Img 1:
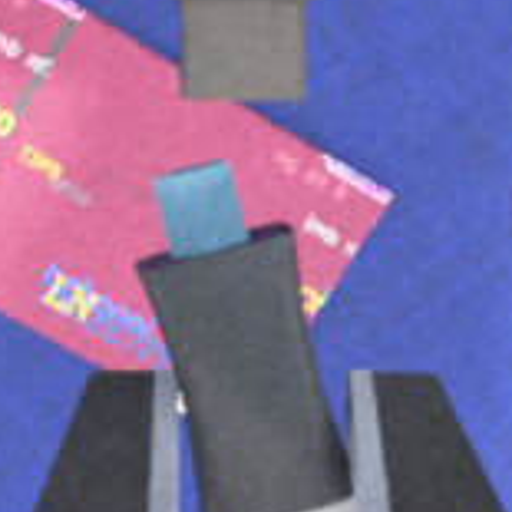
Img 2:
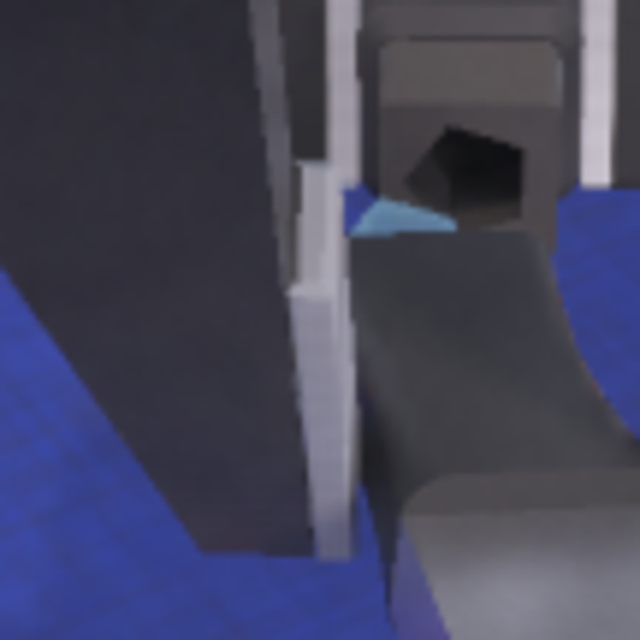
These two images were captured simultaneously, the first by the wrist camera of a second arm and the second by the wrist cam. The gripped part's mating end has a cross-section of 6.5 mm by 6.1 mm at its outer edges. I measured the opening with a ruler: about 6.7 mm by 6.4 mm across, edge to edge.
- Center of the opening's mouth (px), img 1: (241, 97)
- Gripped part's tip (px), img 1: (192, 168)
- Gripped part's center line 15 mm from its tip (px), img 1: (239, 350)
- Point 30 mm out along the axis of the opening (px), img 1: (240, 474)
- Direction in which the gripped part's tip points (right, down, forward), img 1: [-0.25, -0.97, -0.02]
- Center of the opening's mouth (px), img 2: (469, 182)
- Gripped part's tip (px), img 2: (393, 250)
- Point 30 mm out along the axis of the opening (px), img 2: (465, 512)
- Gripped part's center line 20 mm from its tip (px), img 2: (492, 463)
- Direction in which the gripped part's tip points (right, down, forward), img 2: [-0.24, -0.61, 0.76]
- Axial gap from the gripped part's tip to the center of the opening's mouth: 5.7 mm
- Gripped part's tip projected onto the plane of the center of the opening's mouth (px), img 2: (396, 196)
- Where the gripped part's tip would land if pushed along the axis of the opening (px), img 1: (192, 96)
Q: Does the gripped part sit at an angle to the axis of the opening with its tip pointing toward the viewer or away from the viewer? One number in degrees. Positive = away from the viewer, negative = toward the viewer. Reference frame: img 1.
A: 0
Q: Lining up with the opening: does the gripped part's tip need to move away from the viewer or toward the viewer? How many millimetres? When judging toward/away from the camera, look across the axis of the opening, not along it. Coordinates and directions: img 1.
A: 0.8 mm toward
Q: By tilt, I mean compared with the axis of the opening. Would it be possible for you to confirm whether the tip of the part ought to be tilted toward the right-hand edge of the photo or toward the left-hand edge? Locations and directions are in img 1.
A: It ought to be tilted toward the right-hand edge.
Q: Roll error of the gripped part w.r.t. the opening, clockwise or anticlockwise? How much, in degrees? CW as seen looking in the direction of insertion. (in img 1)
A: 6 degrees clockwise
